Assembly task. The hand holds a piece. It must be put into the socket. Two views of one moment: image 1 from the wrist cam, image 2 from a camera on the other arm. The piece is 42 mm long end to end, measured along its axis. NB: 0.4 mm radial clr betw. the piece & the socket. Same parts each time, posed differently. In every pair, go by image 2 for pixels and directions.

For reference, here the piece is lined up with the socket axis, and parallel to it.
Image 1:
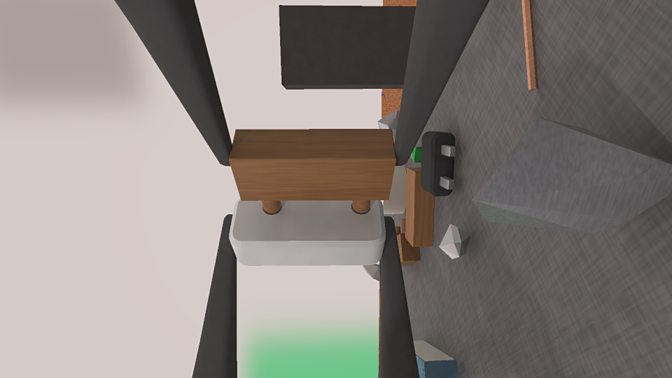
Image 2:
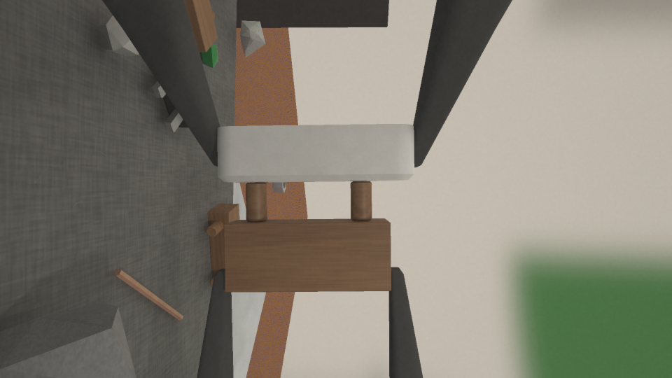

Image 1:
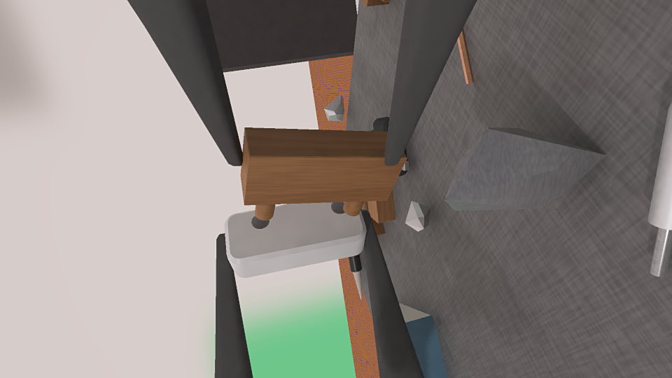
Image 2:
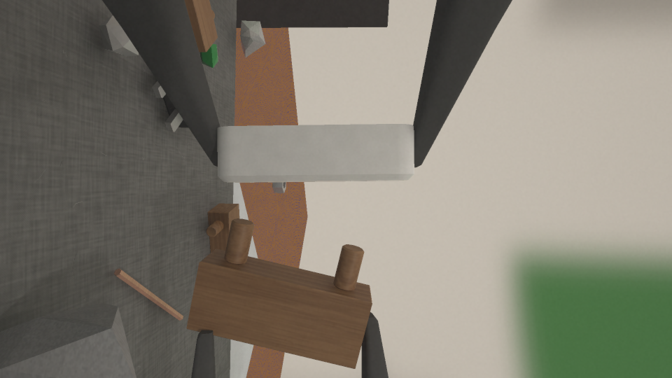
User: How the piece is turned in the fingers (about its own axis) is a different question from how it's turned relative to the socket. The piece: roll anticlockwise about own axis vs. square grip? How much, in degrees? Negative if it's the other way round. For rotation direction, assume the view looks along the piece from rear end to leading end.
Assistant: 14
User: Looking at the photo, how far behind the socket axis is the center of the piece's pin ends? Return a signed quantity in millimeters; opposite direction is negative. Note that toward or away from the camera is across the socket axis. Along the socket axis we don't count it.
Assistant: -11.7
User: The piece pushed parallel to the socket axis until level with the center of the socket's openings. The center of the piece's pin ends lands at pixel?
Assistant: [297, 181]

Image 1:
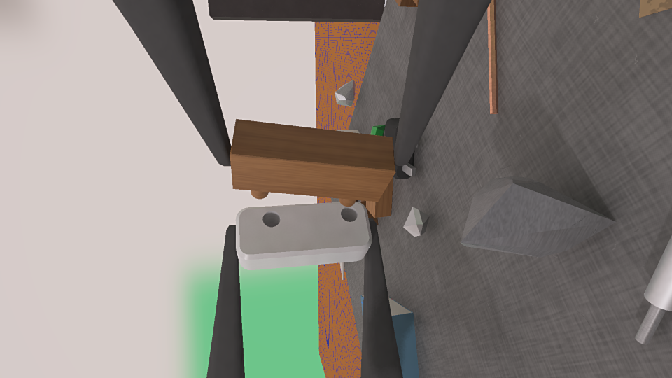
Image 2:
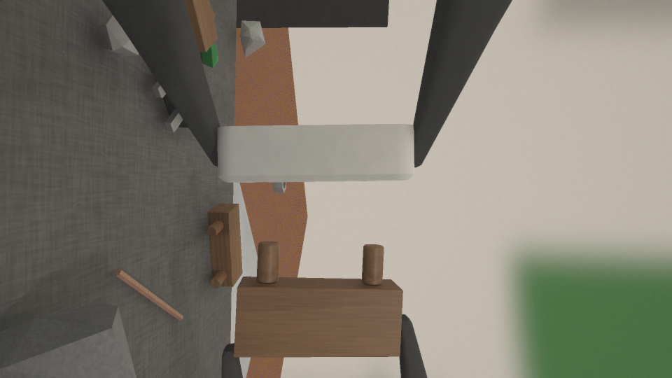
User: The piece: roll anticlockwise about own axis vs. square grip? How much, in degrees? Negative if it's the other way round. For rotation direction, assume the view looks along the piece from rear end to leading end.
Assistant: -1
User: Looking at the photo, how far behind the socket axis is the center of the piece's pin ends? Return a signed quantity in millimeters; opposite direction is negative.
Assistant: -0.7
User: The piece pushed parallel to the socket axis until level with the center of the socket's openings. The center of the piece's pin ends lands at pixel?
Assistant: [321, 181]

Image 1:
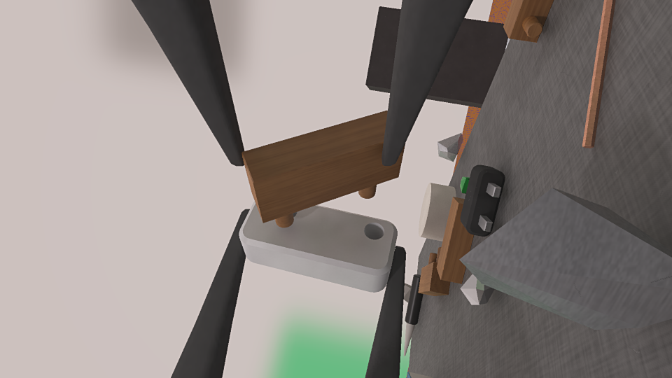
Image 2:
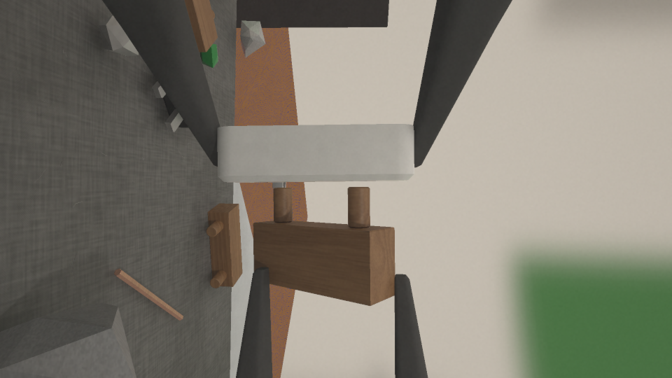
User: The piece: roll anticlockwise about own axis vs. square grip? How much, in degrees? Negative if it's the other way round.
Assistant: 23
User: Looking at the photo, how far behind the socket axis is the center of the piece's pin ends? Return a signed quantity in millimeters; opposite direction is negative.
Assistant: 5.9
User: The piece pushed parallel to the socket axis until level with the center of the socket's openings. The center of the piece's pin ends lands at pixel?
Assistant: [317, 181]

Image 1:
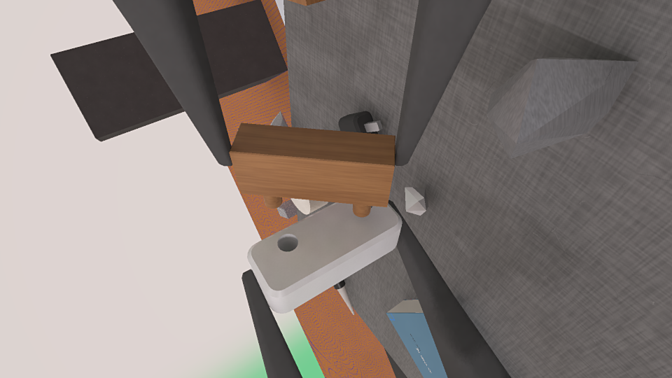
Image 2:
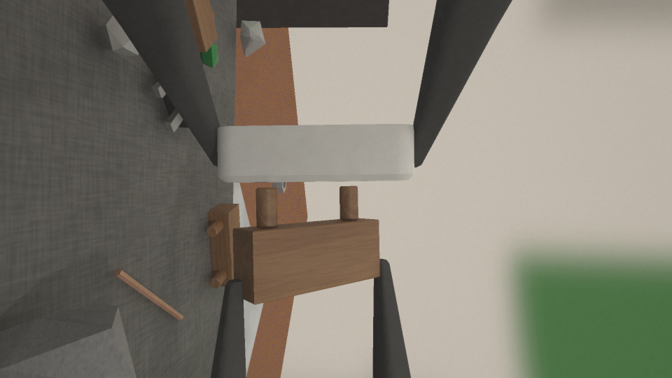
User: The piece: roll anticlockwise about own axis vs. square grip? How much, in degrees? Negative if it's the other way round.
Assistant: -7
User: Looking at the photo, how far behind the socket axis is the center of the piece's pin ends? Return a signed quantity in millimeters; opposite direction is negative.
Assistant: 8.8
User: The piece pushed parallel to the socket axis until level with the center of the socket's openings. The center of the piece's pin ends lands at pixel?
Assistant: [310, 181]
